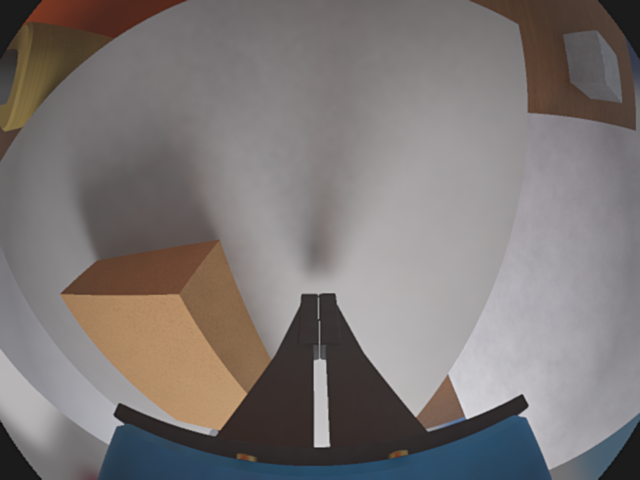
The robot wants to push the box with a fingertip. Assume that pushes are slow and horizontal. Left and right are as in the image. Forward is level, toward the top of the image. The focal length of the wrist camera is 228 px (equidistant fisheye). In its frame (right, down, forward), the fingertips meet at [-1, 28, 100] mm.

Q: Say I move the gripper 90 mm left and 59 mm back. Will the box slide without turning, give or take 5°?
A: Yes.

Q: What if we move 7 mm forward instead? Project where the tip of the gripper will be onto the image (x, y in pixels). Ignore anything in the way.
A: [318, 289]

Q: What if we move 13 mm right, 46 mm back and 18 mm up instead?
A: [343, 383]

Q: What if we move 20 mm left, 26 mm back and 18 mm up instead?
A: [277, 365]

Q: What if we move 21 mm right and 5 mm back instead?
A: [362, 307]

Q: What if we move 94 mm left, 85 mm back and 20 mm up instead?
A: [189, 397]
